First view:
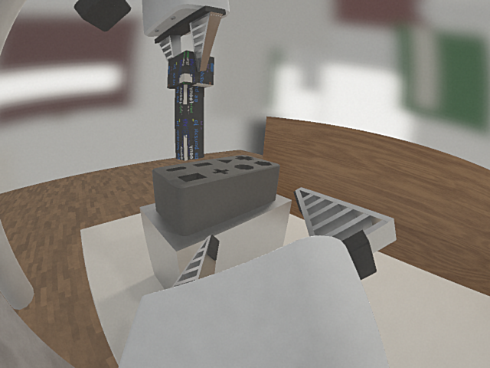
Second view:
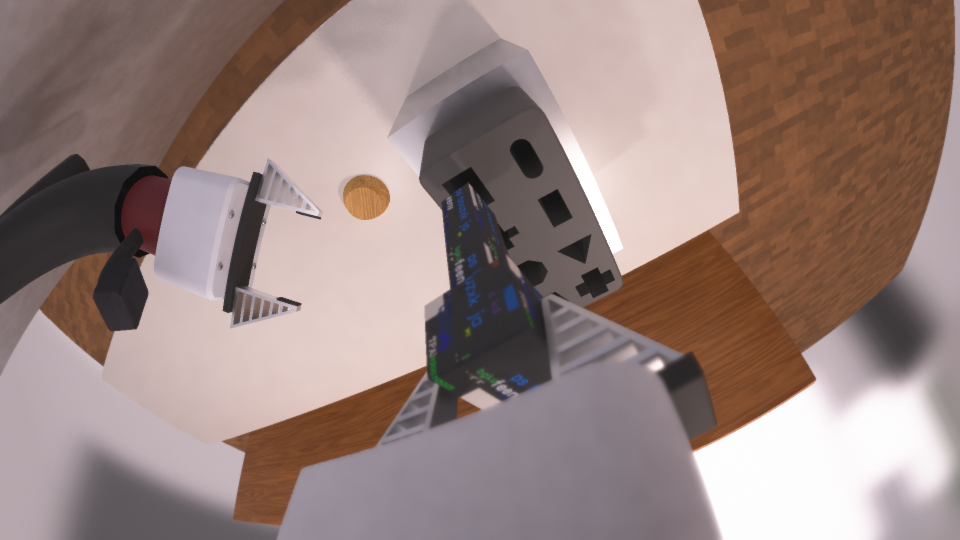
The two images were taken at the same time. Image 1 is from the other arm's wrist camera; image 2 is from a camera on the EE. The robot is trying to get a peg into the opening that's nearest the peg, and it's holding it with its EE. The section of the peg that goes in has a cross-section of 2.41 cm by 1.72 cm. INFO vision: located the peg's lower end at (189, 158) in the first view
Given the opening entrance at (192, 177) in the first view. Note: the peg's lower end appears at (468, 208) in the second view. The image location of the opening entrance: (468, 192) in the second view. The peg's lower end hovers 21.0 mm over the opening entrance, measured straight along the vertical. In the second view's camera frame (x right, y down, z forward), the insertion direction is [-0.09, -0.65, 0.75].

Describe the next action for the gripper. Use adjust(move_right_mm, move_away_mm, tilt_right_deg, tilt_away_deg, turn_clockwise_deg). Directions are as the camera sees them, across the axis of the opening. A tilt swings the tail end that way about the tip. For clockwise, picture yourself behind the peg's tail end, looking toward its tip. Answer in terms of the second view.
adjust(1.2, 2.3, -3, 2, 3)
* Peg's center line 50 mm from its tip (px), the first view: (189, 109)
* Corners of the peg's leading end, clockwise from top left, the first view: (175, 158), (194, 155), (204, 157), (184, 160)
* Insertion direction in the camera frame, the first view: [-0.07, 0.94, 0.34]
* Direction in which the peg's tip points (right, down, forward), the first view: [-0.02, 0.95, 0.30]
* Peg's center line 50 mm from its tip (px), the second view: (482, 267)
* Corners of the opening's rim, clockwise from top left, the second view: (441, 184), (470, 166), (495, 200), (467, 216)
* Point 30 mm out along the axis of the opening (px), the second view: (472, 220)
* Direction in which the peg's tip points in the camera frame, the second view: [-0.15, -0.62, 0.77]
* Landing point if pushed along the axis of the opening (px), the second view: (466, 189)
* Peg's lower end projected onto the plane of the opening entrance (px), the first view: (190, 177)
